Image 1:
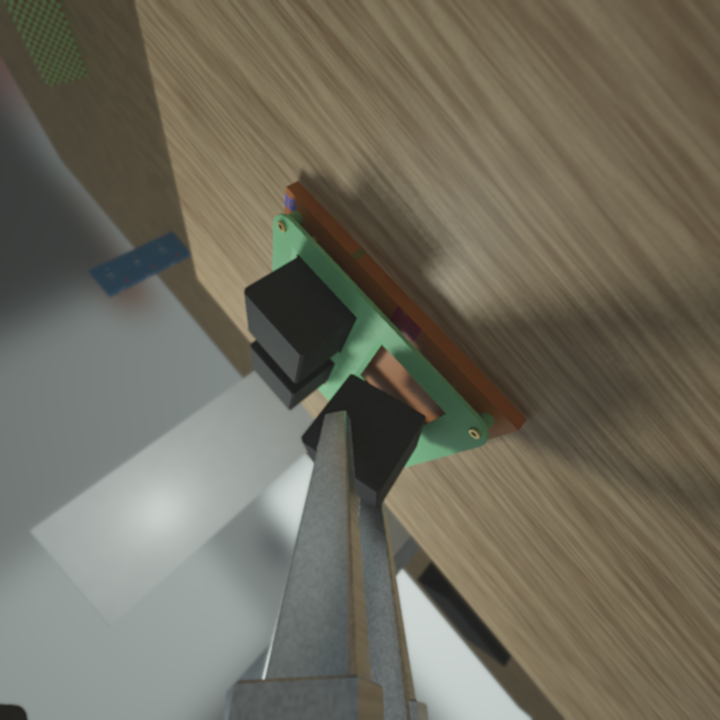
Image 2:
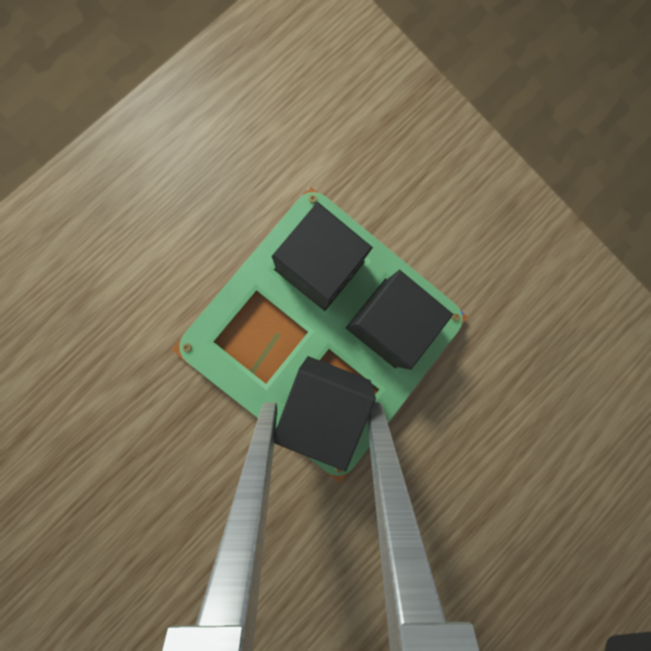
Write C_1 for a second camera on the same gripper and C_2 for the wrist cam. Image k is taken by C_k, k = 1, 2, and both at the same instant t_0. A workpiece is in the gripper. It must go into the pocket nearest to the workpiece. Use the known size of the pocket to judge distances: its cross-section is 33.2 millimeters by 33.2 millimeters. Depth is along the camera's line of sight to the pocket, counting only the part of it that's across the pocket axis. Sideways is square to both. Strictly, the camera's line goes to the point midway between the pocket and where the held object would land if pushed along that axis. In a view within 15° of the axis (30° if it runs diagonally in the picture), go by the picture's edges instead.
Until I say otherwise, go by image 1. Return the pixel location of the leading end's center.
(387, 410)
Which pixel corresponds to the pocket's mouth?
(396, 393)
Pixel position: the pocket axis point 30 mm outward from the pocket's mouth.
(341, 444)
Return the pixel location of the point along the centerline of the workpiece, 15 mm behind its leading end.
(365, 441)
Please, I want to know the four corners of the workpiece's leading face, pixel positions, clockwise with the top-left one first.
(354, 374), (424, 415), (416, 443), (357, 407)
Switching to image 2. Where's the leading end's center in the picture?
(327, 397)
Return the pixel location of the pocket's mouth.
(334, 395)
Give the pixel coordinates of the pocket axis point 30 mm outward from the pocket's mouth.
(341, 406)
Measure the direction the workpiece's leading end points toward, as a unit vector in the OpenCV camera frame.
[0.06, -0.11, 0.99]
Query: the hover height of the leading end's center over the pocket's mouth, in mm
6.8
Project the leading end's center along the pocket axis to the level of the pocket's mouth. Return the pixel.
(326, 395)
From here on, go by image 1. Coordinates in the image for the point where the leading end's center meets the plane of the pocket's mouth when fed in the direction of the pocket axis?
(398, 400)
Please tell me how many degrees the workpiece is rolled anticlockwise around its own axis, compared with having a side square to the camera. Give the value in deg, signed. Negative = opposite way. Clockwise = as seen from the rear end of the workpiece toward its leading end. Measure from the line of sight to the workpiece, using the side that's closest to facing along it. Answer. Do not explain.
11.8
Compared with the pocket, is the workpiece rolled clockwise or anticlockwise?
Anticlockwise
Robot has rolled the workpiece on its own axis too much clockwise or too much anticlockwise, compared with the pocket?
anticlockwise
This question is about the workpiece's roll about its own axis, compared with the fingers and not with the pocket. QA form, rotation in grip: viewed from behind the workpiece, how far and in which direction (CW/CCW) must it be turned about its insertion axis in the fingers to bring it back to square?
20.6° CCW
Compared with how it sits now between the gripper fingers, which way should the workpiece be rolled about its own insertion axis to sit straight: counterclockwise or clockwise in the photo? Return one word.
counterclockwise
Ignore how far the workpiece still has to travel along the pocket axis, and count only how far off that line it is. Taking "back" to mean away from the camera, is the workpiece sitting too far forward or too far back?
too far back
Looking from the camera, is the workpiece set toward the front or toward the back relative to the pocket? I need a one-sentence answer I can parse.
It is set toward the back.
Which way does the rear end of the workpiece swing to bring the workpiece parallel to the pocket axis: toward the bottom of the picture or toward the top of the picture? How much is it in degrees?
11.4° up
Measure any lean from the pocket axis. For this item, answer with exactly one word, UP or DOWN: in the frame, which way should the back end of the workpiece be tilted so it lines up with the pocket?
UP
